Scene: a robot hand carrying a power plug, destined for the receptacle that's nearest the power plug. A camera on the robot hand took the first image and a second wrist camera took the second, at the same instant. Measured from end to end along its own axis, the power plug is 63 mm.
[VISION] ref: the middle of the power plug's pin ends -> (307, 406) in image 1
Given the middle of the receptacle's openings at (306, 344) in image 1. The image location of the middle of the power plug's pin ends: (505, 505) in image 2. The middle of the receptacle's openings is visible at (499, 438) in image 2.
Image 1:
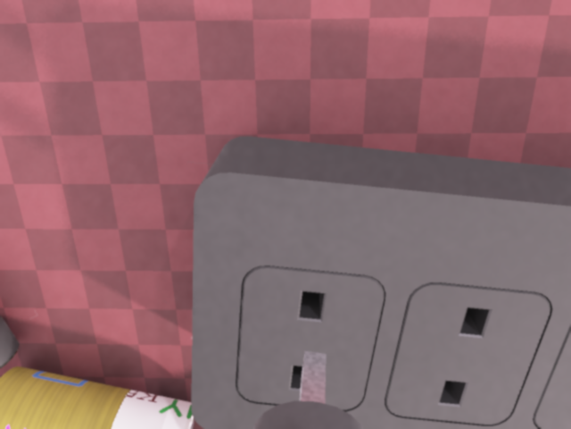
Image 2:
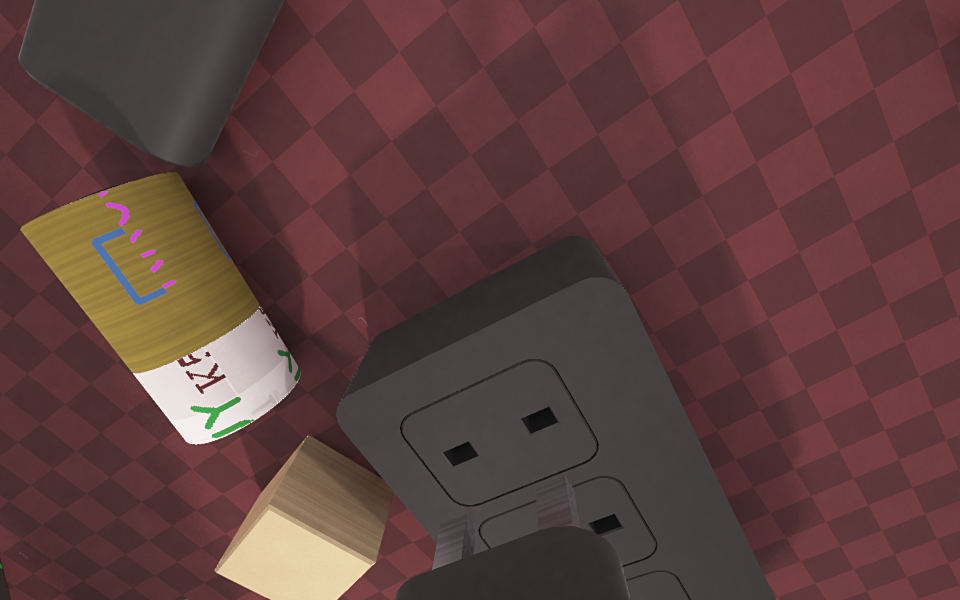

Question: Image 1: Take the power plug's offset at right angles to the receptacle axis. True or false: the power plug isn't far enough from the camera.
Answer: True

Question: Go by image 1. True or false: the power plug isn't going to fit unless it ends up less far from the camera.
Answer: False

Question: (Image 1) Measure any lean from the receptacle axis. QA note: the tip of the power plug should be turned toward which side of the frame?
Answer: Left

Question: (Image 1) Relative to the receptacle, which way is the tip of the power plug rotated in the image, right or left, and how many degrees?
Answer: Right, 3 degrees
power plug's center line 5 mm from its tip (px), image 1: (306, 426)
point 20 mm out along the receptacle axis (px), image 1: (306, 408)
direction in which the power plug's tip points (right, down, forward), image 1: [0.09, -0.39, 0.92]
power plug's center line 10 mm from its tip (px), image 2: (504, 547)
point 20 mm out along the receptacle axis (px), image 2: (499, 504)
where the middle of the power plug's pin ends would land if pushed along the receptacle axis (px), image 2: (504, 436)
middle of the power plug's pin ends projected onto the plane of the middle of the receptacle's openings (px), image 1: (306, 339)

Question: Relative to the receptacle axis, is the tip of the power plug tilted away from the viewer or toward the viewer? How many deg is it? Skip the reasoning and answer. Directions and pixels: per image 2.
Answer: 3 degrees away

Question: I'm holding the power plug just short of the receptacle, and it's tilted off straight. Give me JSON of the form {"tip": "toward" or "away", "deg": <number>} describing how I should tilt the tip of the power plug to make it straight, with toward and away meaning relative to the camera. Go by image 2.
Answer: {"tip": "toward", "deg": 3}
